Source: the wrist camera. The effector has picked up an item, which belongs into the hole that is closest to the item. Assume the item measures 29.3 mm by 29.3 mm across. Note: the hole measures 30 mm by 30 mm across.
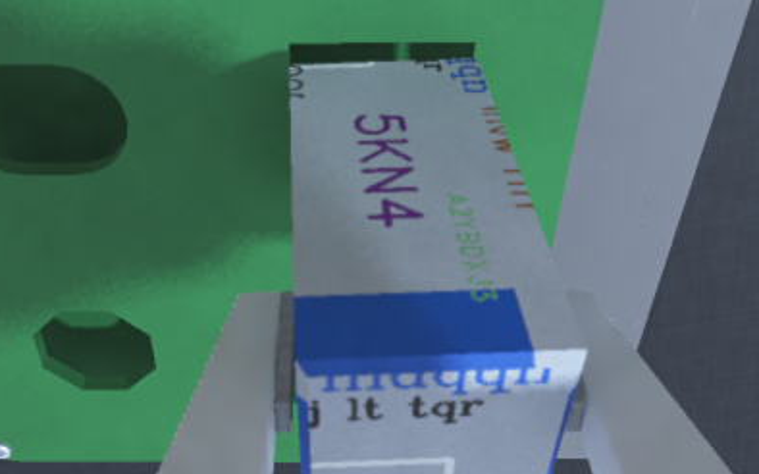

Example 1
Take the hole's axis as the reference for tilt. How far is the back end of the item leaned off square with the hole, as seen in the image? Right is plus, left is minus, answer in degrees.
2.2°
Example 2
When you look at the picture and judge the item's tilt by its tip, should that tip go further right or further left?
The tip should go further right.
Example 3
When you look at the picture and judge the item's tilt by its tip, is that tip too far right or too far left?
The tip is too far left.
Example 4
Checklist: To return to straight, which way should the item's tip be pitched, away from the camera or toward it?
The tip should be pitched 1.9° away from the camera.
